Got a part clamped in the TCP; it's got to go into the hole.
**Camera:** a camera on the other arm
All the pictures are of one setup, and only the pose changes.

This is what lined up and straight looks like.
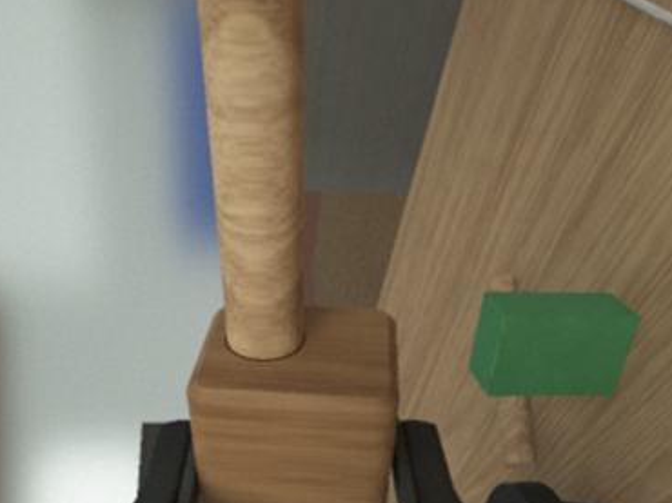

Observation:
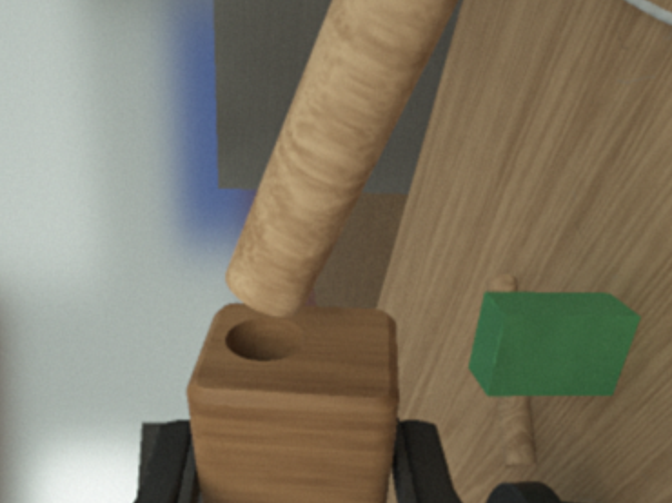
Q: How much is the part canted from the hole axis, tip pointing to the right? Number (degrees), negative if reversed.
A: -23
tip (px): (265,289)
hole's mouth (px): (265,338)
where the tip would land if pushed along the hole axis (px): (267,351)

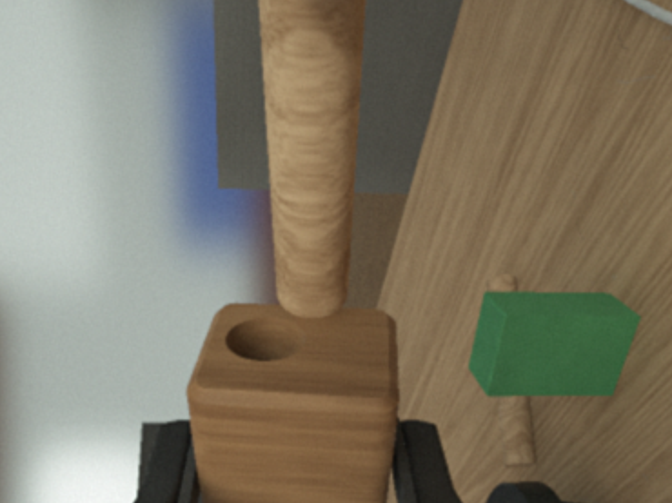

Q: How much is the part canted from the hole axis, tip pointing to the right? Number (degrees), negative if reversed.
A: 1
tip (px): (312,292)
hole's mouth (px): (265,338)
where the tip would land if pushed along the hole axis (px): (312,301)

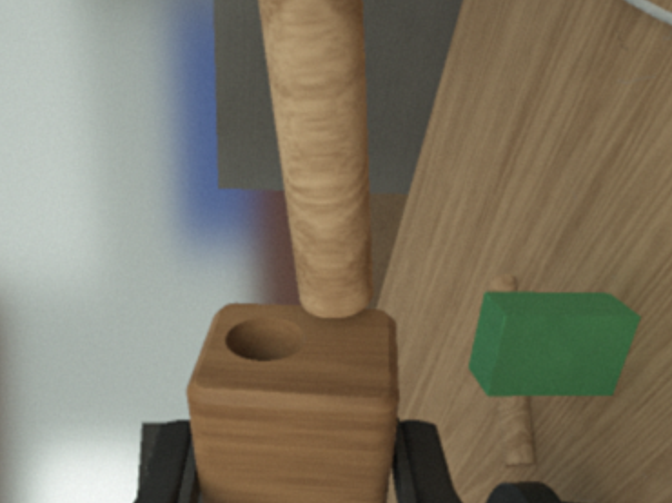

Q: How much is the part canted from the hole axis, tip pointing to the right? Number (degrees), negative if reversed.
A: 6
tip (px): (336,294)
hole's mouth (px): (265,338)
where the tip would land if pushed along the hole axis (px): (335,311)

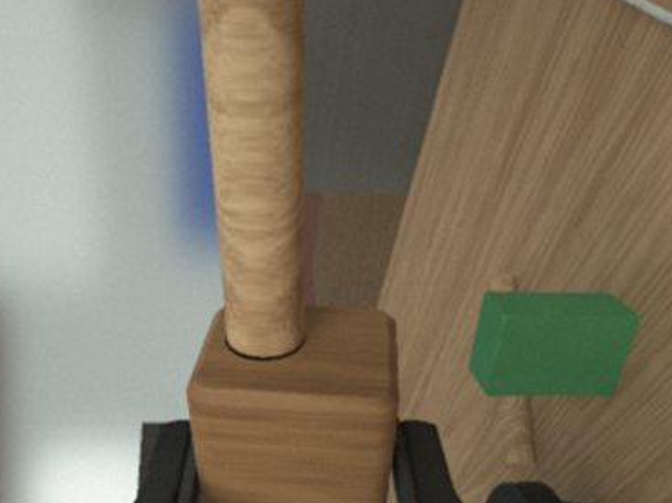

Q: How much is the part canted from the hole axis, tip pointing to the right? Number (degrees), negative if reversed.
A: 0
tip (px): (265,334)
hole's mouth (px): (265,338)
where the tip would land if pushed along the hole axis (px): (265,338)

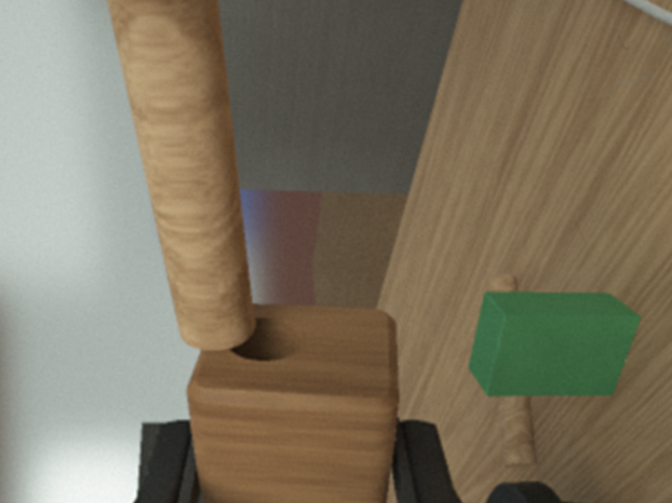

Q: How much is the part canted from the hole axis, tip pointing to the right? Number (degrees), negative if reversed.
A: 3
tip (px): (217,327)
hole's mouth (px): (265,338)
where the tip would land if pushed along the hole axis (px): (217,332)

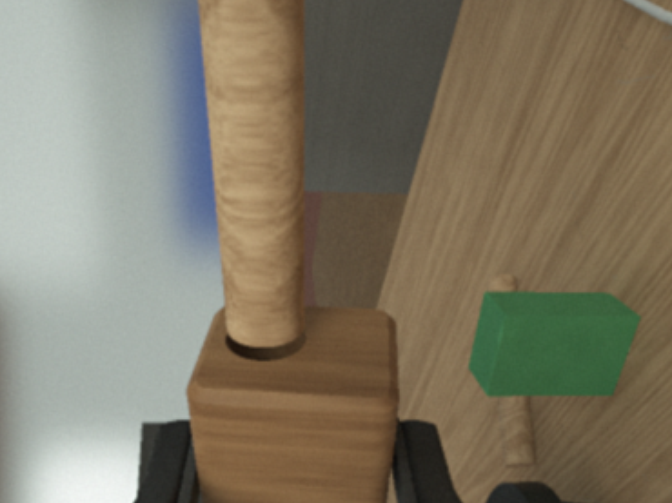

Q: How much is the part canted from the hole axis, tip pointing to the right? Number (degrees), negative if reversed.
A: 0
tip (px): (265,325)
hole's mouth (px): (265,338)
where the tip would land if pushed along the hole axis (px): (266,338)

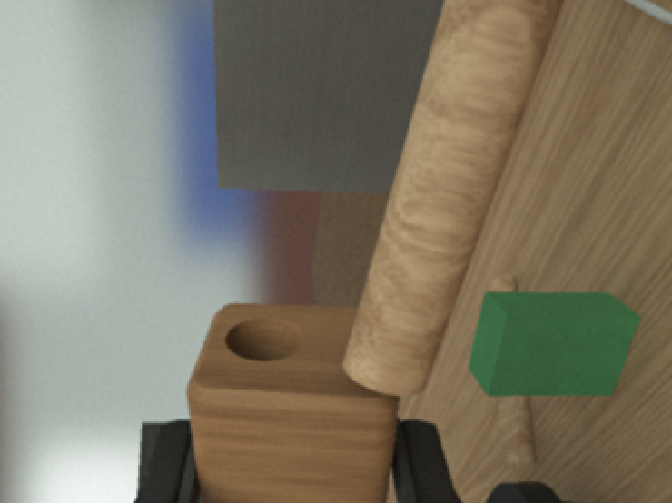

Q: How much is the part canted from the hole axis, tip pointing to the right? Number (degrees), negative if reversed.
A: -12
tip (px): (384,374)
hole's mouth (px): (265,338)
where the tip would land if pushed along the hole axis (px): (383,383)
